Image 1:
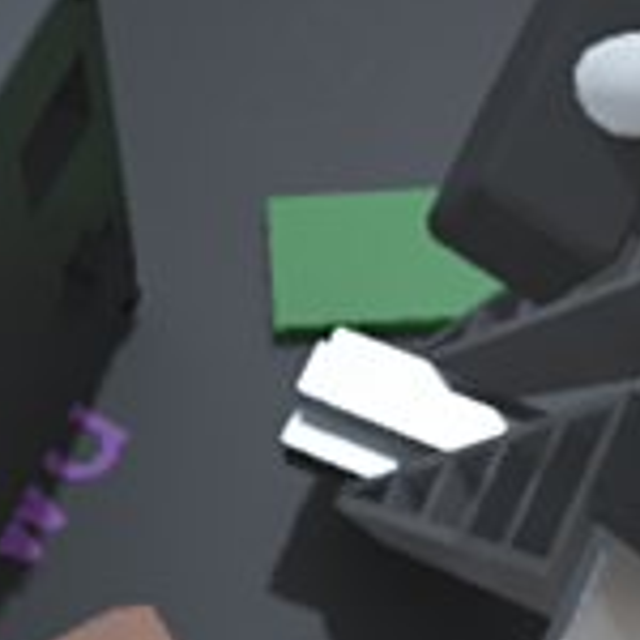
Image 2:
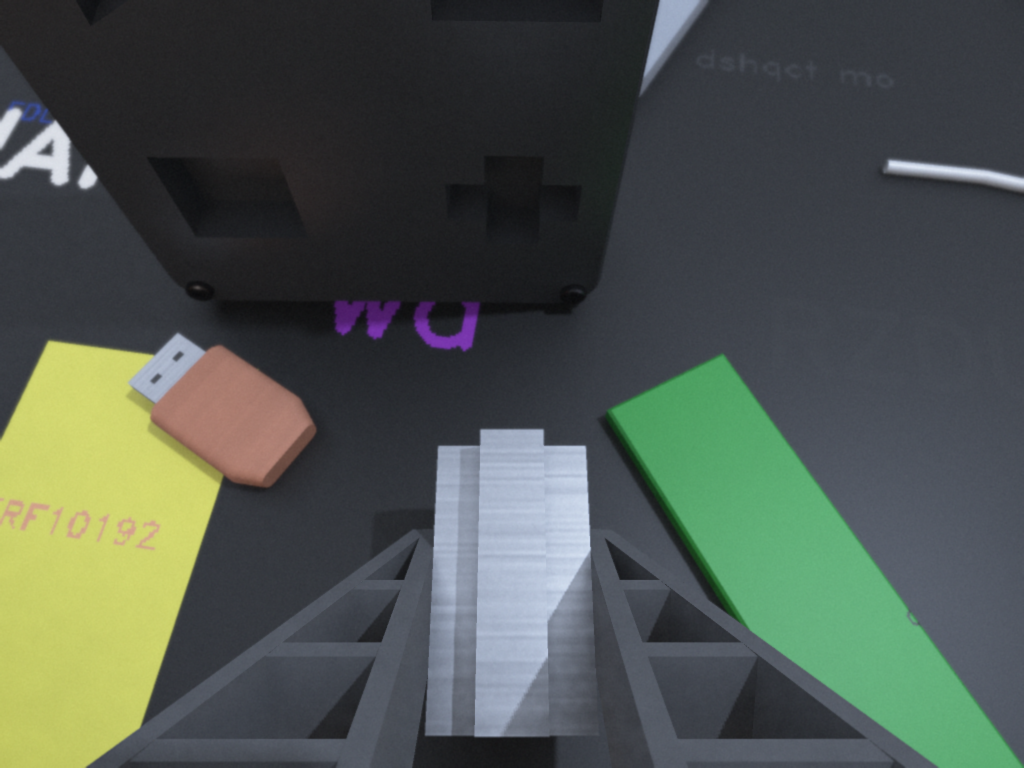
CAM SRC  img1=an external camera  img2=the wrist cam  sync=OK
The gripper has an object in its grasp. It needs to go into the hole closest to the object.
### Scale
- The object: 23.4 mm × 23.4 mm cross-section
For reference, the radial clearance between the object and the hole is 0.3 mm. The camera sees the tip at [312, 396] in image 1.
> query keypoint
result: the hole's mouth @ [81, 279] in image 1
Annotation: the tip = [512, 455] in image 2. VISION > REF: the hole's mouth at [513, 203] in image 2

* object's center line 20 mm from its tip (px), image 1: [416, 438]
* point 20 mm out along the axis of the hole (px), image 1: [182, 320]
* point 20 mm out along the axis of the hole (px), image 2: [512, 298]
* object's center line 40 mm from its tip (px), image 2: [512, 723]
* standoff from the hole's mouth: 44.8 mm
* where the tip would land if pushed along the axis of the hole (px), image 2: [512, 234]
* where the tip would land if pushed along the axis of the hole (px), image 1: [85, 304]

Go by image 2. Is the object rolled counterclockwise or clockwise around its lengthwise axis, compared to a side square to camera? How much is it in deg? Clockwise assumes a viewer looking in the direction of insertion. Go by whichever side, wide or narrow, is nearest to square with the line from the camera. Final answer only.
0°

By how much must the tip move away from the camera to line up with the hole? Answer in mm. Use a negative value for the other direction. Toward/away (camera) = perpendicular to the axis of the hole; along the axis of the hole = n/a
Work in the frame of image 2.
-9.0

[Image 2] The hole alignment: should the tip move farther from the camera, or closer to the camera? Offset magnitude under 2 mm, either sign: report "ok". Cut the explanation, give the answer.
closer

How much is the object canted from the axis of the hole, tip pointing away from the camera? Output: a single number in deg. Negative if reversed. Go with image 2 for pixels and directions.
0

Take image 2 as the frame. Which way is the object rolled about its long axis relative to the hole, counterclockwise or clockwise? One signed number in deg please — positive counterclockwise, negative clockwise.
1

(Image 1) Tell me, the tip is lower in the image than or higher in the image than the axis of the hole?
lower

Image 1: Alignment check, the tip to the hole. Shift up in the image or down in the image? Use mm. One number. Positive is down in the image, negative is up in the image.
-3.7
